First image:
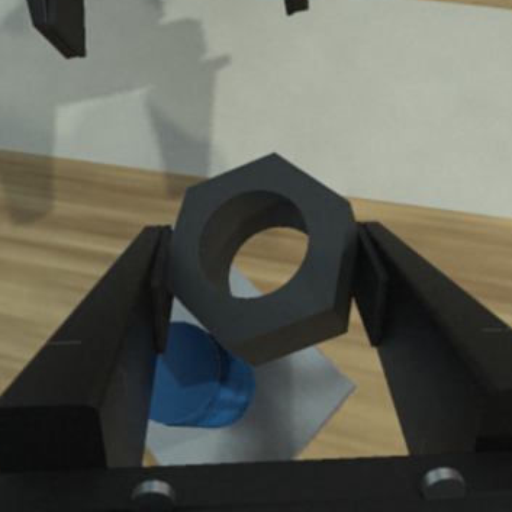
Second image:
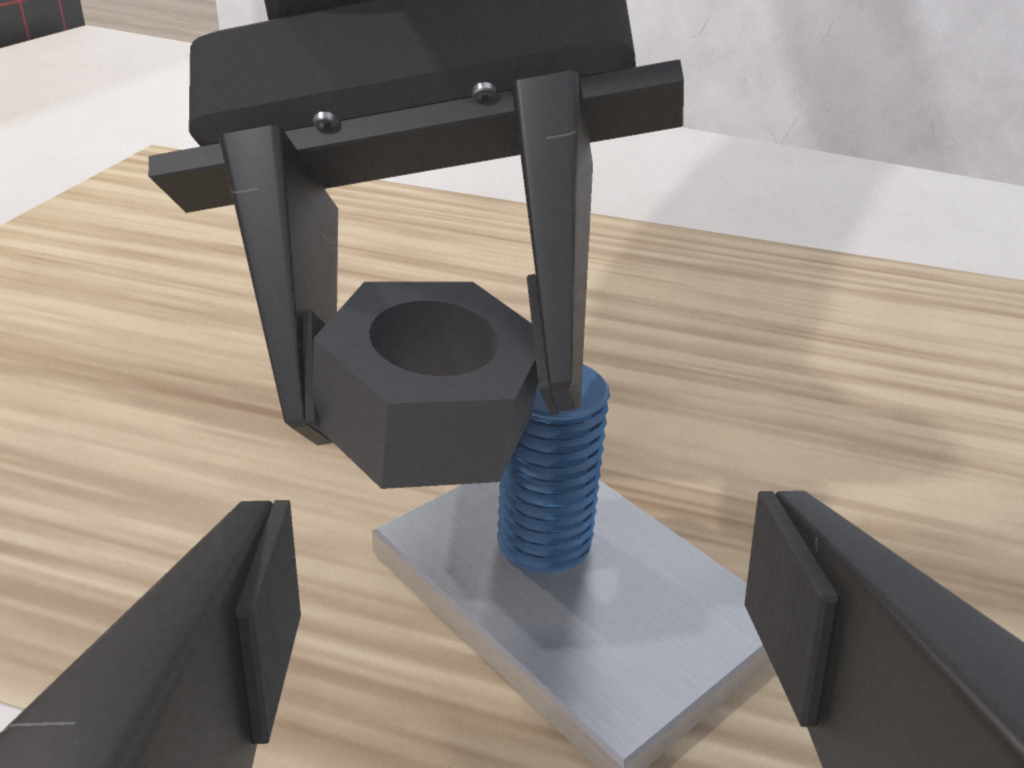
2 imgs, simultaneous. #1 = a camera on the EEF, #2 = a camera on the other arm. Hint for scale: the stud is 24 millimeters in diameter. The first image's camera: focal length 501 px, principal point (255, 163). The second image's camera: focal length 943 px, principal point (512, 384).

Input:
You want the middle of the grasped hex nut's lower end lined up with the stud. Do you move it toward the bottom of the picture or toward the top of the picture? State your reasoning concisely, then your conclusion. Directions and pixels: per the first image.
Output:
Leading end at (276, 273), stud at (171, 370)
Gap along the axis ≈ 3.7 mm
Pushed straight on, it lands at (278, 277)
Its miss has a component of 89.1 px toward the top of the picture
Scale that way ≈ 4.21 px/mm
Offset = 89.1 / 4.21 = 21.2 mm
Answer: Down
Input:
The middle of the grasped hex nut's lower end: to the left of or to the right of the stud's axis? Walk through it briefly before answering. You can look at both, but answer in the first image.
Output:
Leading end at (276, 273), stud at (171, 370)
Gap along the axis ≈ 3.7 mm
Pushed straight on, it lands at (278, 277)
Its miss has a component of 104.0 px to the right
Scale that way ≈ 3.98 px/mm
Offset = 104.0 / 3.98 = 26.1 mm
Answer: Right
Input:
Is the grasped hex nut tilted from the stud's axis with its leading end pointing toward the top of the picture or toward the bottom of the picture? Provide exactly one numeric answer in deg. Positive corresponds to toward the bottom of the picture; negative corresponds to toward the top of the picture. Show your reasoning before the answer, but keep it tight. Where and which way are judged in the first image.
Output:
Leading end at (276, 273)
20 mm back along its center line: (252, 241)
If it were straight, that would be at (262, 246)
The difference has a component of 5.4 px toward the top of the picture
At about 4.52 px/mm, that's 5.4 / 4.52 = 1.2 mm
Its back end leans asin(1.2 / 20) = 3° that way, so its leading end points toward the bottom of the picture
Answer: 3
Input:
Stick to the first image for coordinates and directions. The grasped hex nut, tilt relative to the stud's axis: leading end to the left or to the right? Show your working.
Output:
Leading end at (276, 273)
20 mm back along its center line: (252, 241)
If it were straight, that would be at (262, 246)
The difference has a component of 9.8 px to the left
At about 4.67 px/mm, that's 9.8 / 4.67 = 2.1 mm
Its back end leans asin(2.1 / 20) = 6° that way, so its leading end points to the right
Answer: Right
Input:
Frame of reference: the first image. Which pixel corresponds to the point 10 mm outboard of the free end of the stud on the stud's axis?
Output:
(157, 365)
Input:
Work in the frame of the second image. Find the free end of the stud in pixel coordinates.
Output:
(556, 384)
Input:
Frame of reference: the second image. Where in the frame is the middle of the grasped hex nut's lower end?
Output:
(425, 419)
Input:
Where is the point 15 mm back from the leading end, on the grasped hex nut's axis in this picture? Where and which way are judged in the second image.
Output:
(431, 359)
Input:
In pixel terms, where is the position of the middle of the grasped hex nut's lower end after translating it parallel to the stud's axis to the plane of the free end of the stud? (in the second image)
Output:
(425, 434)
